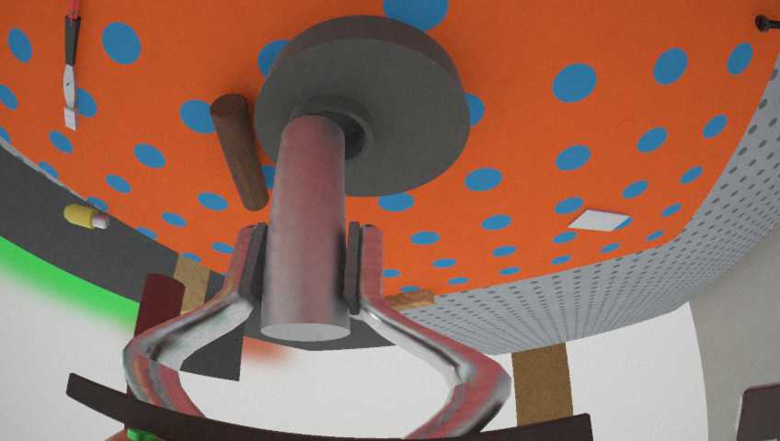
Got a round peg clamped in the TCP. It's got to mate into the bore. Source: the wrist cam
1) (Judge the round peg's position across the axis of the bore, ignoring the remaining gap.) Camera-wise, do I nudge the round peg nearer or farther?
farther
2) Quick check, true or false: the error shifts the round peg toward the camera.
True
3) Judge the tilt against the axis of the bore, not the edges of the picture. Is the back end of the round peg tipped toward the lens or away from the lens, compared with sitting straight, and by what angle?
Toward the lens, 2°
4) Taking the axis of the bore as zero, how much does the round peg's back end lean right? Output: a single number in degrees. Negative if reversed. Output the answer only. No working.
+4
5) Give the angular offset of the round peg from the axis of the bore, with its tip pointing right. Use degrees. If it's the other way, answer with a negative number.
-4
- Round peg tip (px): (313,139)
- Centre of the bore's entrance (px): (329,140)
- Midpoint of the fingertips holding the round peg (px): (310,233)
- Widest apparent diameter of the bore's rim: 73 px
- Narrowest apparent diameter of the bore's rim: 51 px
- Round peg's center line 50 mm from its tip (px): (305,301)
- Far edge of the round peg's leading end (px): (310,160)
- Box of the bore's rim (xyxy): [293, 113, 365, 164]
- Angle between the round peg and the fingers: 8°
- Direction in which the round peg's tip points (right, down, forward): [-0.10, -0.85, 0.51]
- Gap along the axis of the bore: 7 mm
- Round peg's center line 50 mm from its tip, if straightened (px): (288,302)
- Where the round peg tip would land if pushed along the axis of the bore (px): (315,124)
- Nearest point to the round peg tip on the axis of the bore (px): (327,155)
